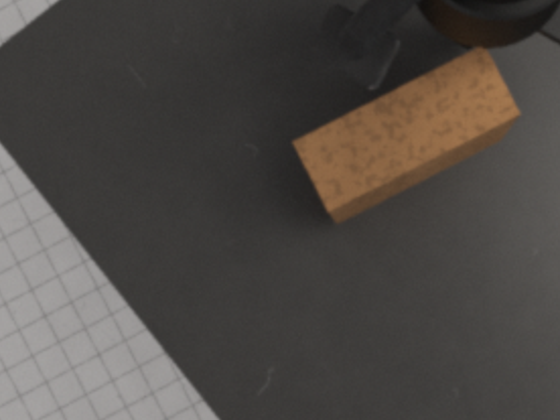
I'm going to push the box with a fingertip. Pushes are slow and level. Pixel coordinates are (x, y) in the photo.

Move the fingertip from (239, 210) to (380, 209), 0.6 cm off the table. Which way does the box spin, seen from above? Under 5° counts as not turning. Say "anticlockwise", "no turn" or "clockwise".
anticlockwise
